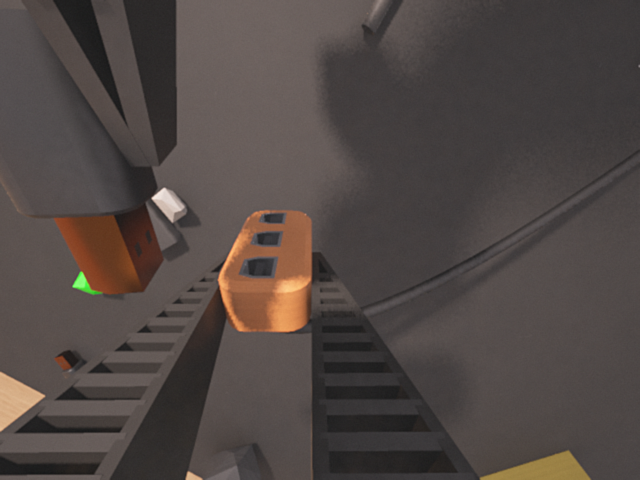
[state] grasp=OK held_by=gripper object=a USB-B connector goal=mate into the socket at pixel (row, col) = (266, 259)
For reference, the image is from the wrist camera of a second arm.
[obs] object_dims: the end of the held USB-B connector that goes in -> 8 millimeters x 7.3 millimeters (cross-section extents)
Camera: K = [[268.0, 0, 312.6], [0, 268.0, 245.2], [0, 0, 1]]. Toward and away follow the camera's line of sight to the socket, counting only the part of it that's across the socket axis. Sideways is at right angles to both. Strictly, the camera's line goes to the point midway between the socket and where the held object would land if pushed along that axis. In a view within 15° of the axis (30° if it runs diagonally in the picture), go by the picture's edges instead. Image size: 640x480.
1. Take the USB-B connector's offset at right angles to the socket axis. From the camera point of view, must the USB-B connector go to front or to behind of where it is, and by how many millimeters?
To behind, 19.6 mm

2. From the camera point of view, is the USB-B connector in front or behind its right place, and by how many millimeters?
In front, 19.6 mm

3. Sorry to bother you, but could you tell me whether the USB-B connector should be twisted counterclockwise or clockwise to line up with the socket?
Clockwise

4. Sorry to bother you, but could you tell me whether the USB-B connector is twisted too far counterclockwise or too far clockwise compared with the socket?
Counterclockwise

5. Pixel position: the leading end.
(129, 277)

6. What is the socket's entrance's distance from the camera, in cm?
7.4 cm

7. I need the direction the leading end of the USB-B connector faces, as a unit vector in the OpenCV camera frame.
[-0.01, 0.86, 0.51]

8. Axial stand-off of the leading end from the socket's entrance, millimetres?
17.5 mm

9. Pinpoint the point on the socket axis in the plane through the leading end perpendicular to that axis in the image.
(251, 206)

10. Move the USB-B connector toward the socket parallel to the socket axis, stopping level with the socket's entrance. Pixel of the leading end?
(162, 353)

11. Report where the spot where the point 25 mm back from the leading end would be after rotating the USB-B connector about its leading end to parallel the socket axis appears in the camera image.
(43, 80)
